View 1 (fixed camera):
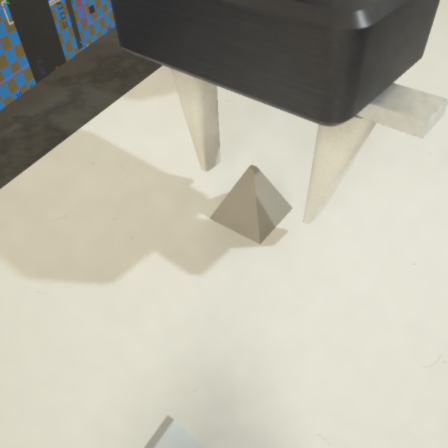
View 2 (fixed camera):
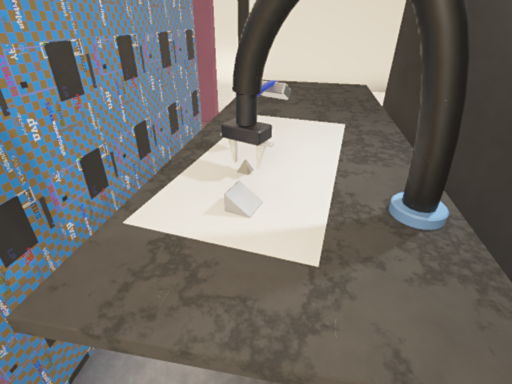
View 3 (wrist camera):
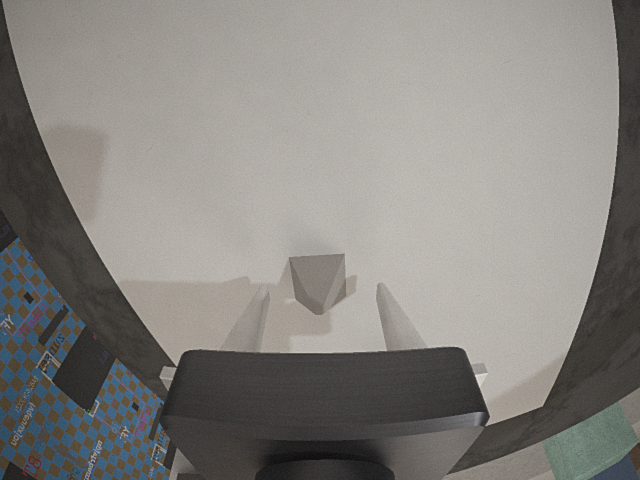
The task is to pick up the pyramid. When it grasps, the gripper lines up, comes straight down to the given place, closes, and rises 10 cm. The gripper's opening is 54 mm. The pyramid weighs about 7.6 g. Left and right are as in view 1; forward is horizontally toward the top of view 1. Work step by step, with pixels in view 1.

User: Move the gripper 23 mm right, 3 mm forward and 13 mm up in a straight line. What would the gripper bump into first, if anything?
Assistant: Path of the gripper's tip: [258, 189] to [312, 161]
Height above the table: 14 mm to 27 mm
Nothing is in the way.
Answer: Nothing
